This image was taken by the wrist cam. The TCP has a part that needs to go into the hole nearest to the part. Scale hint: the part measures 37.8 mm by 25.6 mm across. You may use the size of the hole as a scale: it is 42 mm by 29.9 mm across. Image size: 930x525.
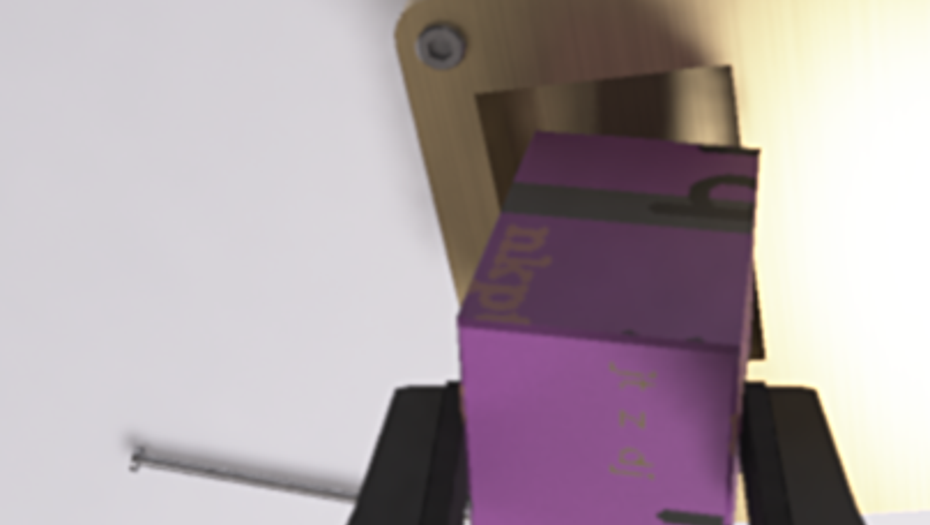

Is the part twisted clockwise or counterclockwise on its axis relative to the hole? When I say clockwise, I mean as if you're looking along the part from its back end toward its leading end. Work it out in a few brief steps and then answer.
Across its leading end, its midline runs from [545, 264] to [748, 283]
Matched to the hole, that would run from [547, 277] to [747, 270]
So it's rolled about 9° clockwise
So: clockwise
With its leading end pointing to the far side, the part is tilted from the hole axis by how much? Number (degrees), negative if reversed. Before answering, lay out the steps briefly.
If it were straight, the part would be seen about 35° from end-on
It's seen about 36° from end-on
Its back end leans 36 - 35 = 1° to the far side, so its leading end points to the near side
So: -1
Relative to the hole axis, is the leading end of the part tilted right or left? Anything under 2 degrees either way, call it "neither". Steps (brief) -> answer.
Leading end at [645, 274]
30 mm back along its center line: [606, 450]
If it were straight, that would be at [639, 449]
The difference has a component of 33.5 px left
At about 10.14 px/mm, that's 33.5 / 10.14 = 3.3 mm
Its back end leans asin(3.3 / 30) = 6° that way, so its leading end points right
So: right
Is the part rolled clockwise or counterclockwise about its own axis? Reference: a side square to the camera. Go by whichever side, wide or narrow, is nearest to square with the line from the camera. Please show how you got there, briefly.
Across its leading end, its midline runs from [545, 264] to [748, 283]
Square to the camera, that would run from [546, 250] to [745, 297]
So it's rolled about 10° counterclockwise
So: counterclockwise
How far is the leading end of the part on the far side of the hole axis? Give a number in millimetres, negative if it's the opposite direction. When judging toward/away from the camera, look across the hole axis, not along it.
3.1
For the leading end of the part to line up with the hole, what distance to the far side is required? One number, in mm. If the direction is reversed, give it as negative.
-3.1
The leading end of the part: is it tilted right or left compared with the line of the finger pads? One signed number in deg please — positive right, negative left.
9
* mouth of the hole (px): [627, 233]
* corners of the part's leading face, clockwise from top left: [541, 132], [756, 149], [740, 403], [548, 383]
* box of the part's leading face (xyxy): [541, 132, 756, 403]
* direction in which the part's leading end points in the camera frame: [0.16, -0.45, 0.88]
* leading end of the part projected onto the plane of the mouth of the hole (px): [646, 255]
